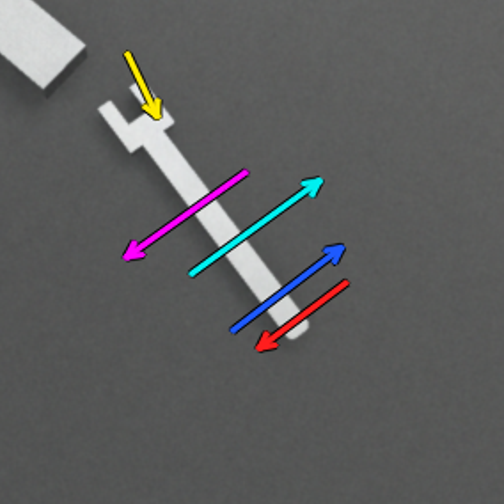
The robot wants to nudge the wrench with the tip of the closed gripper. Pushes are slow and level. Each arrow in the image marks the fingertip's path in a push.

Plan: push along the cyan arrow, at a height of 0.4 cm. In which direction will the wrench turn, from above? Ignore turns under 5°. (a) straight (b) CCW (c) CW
b
